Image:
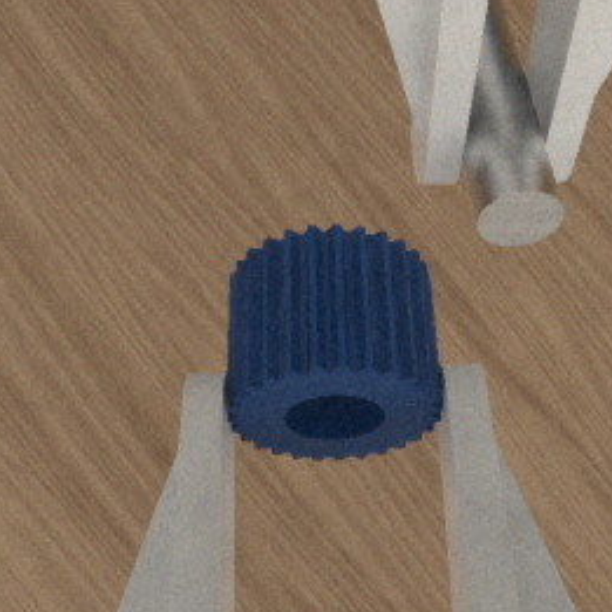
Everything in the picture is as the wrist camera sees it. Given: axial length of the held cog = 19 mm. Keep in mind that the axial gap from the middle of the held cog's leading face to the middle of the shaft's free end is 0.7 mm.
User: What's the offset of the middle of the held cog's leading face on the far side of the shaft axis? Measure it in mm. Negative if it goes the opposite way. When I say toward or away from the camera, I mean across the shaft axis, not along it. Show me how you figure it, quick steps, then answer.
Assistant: Leading end at (329, 285), shaft at (520, 219)
Gap along the axis ≈ 0.7 mm
Pushed straight on, it lands at (329, 280)
Its miss has a component of 30.6 px to the far side
Scale that way ≈ 4.65 px/mm
Offset = 30.6 / 4.65 = 6.6 mm
So: 6.6

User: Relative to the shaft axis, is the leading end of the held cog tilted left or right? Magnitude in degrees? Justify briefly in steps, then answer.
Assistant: Leading end at (329, 285)
10 mm back along its center line: (332, 353)
If it were straight, that would be at (336, 353)
The difference has a component of 3.6 px left
At about 8.17 px/mm, that's 3.6 / 8.17 = 0.4 mm
Its tail end leans asin(0.4 / 10) = 2° that way, so its leading end points right
So: 2° right
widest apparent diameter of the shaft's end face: 89 px
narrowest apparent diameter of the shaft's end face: 52 px
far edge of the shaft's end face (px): (520, 245)
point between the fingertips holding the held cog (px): (333, 377)
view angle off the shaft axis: 54°
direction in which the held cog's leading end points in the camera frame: [-0.05, -0.87, 0.50]
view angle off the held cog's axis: 56°
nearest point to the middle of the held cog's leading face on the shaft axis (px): (521, 224)
